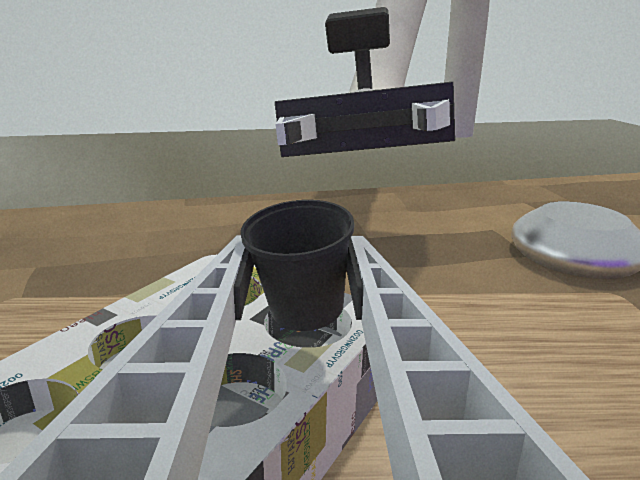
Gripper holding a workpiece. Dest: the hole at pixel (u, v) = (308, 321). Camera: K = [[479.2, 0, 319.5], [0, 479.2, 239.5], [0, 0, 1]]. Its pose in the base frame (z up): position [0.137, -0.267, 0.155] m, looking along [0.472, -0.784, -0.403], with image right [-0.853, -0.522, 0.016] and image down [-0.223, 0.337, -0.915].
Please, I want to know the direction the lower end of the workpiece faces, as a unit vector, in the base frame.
[-0.02, -0.15, -0.99]
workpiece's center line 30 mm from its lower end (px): [298, 238]
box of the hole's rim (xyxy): [264, 298, 351, 347]
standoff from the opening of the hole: 18.1 mm
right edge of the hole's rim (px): [351, 321]
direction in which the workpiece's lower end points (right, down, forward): [0.08, 0.86, 0.51]
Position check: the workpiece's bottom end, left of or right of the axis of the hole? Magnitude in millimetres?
left, 0.4 mm
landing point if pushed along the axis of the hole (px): [307, 346]
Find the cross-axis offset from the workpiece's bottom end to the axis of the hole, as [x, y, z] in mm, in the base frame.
[9.2, -15.1, 0.0]
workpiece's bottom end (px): [307, 306]
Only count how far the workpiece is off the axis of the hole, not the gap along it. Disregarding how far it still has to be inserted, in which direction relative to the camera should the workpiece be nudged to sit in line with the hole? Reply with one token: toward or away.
away
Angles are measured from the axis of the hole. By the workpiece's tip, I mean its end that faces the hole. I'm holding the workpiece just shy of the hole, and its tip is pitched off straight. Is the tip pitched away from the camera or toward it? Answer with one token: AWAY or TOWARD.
AWAY
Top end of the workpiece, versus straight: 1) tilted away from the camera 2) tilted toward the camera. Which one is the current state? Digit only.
2
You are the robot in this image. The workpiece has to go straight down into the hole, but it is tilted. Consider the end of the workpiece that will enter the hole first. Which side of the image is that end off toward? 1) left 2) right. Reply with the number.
2
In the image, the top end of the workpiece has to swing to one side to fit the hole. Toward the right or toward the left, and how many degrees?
Toward the right, 6°
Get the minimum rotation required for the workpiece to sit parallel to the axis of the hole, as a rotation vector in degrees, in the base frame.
[9, -1, 0]
